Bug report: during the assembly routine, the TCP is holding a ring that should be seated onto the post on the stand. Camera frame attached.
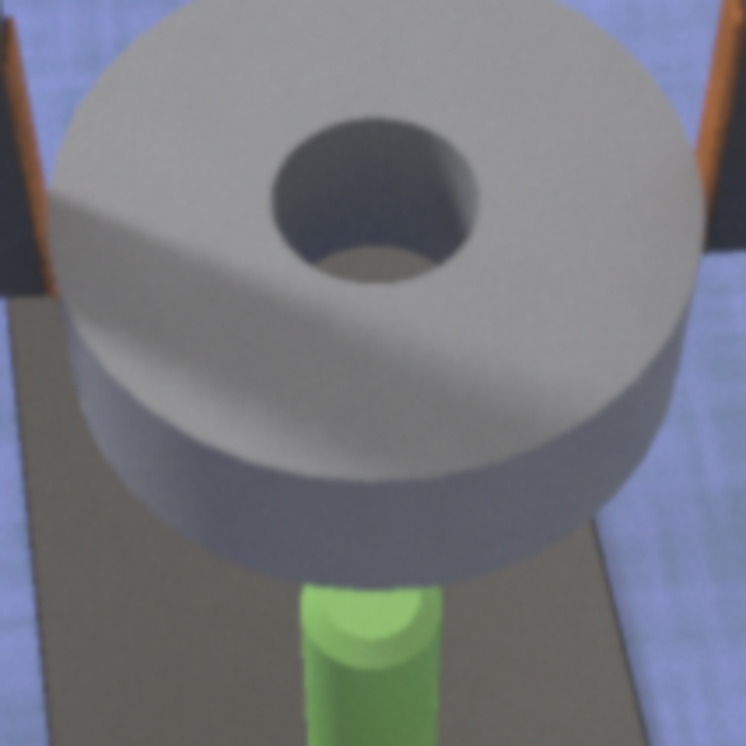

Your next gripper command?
It's lined up and straight, so slide it straight on.
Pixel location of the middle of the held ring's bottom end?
[375, 325]
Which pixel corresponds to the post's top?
[371, 594]
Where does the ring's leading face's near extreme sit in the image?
[375, 593]
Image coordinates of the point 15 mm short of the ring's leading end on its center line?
[375, 202]
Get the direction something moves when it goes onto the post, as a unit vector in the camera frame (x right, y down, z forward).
[0.00, 0.54, 0.84]
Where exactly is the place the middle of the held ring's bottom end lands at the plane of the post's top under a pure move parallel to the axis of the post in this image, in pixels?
[375, 593]
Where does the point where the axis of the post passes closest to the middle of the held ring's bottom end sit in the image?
[370, 326]
